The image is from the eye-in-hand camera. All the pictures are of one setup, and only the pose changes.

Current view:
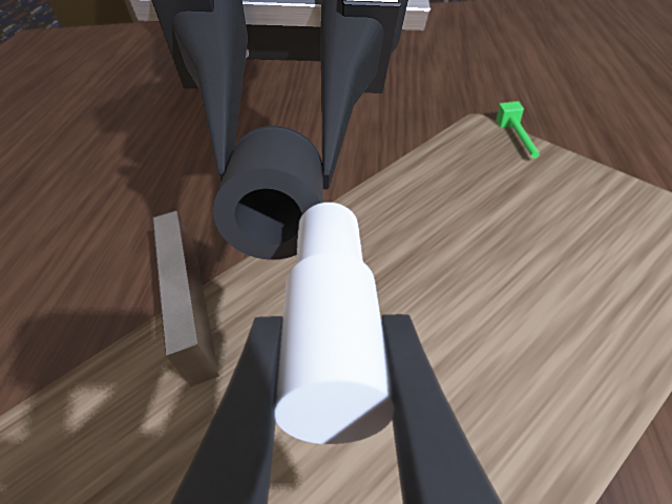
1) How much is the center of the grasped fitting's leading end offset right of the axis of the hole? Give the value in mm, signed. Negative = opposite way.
14.2

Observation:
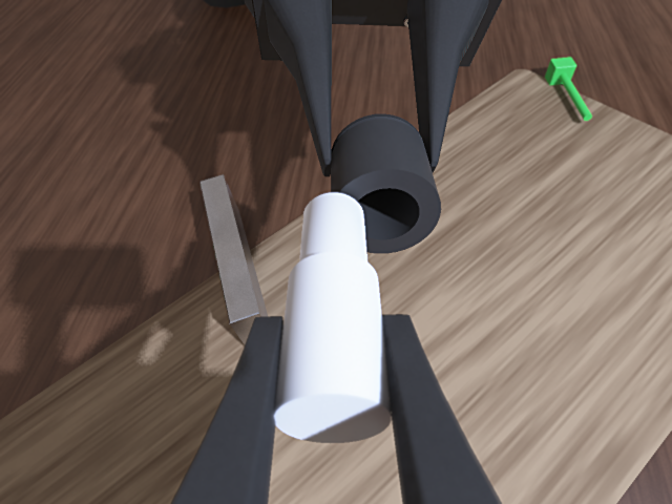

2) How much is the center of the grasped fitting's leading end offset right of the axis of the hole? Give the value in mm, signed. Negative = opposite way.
-12.2

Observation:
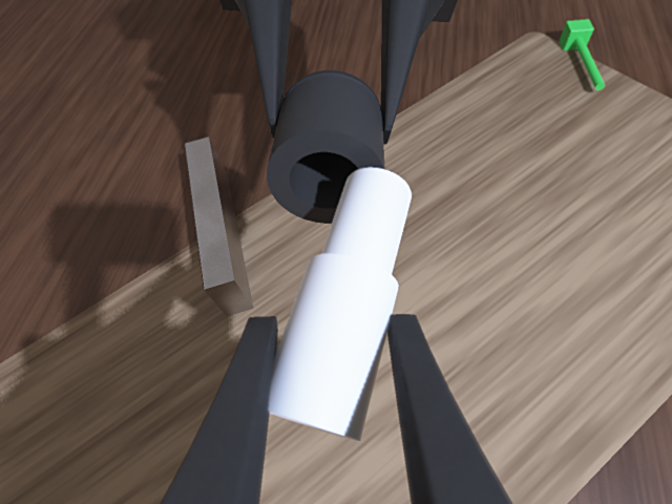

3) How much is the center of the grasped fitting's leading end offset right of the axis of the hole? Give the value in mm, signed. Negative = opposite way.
11.5

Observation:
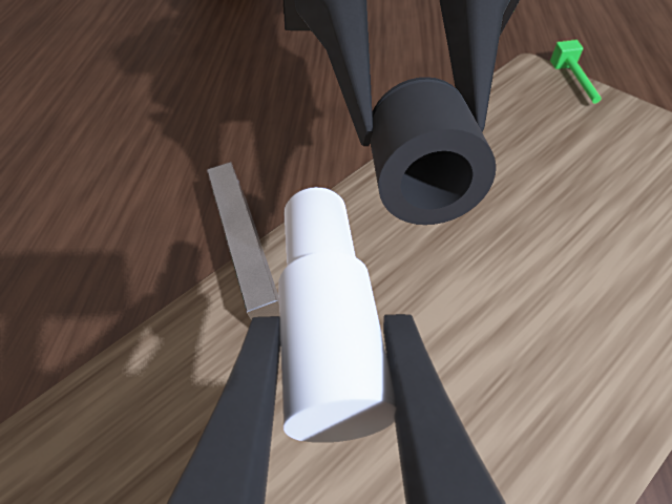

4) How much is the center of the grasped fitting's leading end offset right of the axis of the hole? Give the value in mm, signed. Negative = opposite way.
-28.1

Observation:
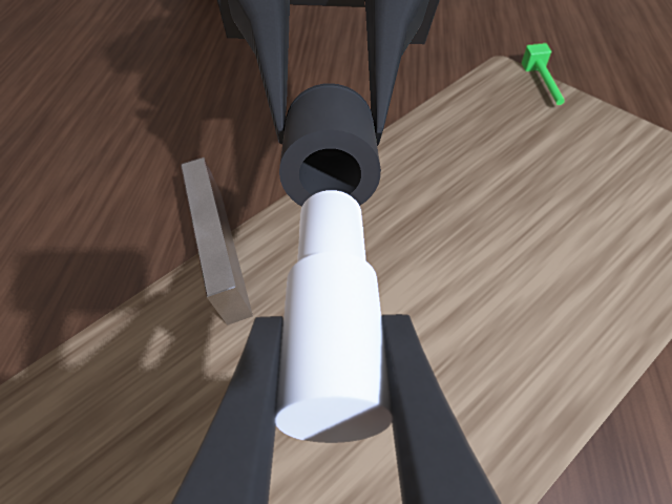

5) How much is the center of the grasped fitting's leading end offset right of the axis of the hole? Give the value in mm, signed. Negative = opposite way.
0.0

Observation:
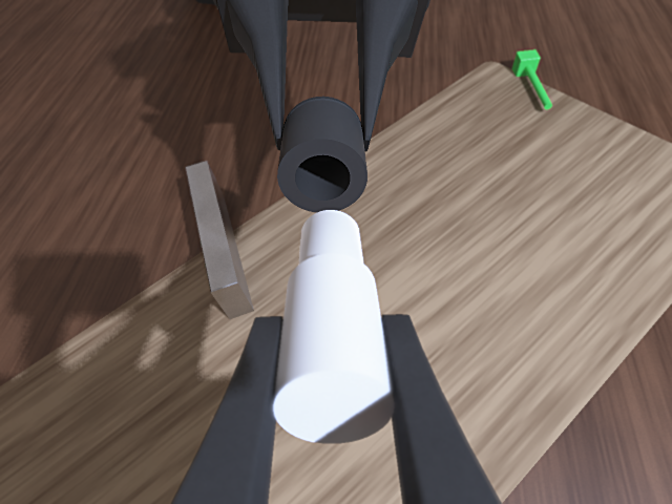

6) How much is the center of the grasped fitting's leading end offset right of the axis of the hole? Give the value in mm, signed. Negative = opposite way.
1.9

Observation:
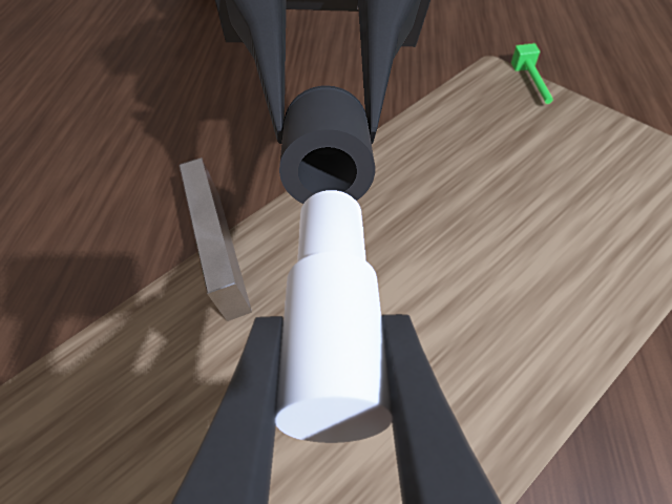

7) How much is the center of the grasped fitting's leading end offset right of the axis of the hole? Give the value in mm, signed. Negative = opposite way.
0.4

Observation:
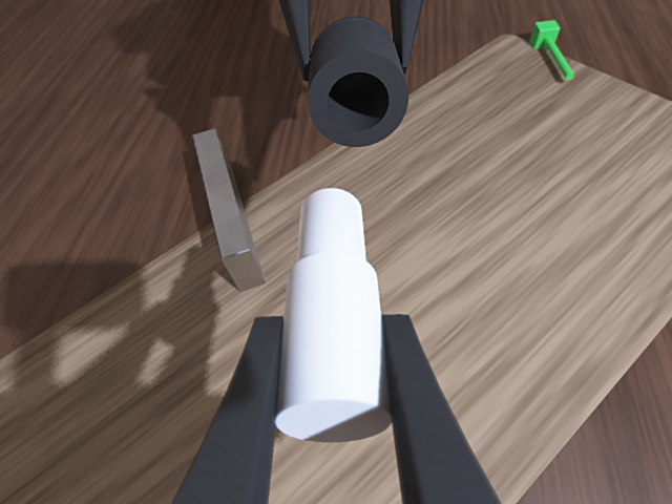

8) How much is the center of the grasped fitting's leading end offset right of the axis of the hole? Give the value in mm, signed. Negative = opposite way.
-8.2
